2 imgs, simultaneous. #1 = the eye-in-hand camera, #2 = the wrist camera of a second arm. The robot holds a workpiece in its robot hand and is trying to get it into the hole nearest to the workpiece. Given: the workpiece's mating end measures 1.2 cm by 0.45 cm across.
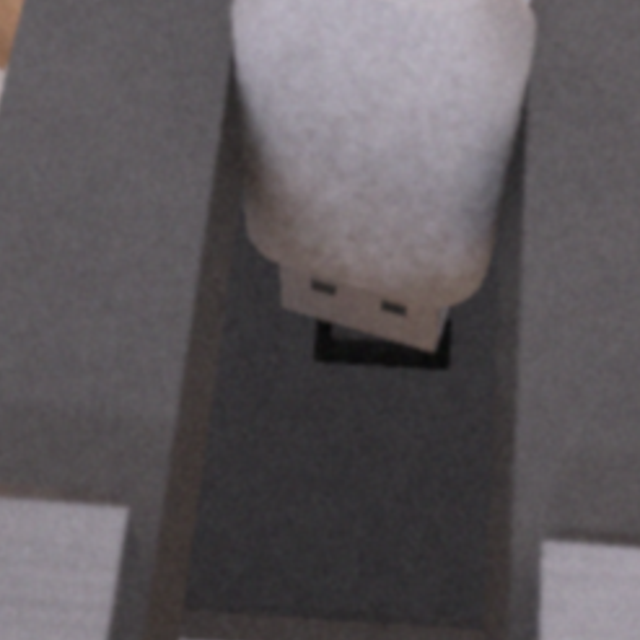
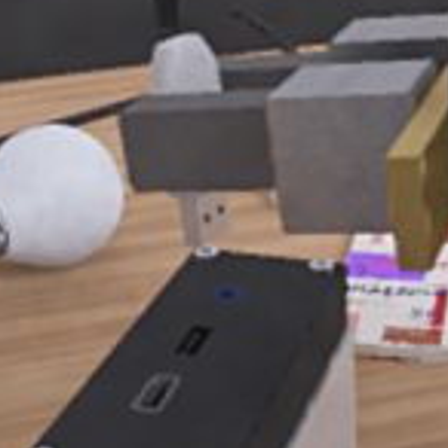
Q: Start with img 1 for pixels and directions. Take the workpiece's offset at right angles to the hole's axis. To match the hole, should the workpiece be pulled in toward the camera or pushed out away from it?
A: Pushed out
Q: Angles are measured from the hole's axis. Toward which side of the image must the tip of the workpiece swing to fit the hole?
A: Right
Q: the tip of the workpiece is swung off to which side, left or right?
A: left
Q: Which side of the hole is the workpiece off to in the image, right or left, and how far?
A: Left, 1.2 mm
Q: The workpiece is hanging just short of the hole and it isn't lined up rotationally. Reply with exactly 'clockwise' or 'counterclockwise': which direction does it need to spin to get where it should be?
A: counterclockwise
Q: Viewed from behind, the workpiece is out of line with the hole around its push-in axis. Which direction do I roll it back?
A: Counterclockwise
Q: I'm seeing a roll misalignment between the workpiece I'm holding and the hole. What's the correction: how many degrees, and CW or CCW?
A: 13° CCW
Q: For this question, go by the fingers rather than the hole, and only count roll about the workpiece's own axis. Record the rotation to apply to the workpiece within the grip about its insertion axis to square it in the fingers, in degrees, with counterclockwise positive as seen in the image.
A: +13°
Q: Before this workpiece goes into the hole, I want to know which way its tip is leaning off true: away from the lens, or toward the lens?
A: Toward the lens
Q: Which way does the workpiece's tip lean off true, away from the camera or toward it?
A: Toward
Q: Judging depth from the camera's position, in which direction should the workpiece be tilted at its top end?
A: Toward the camera's position
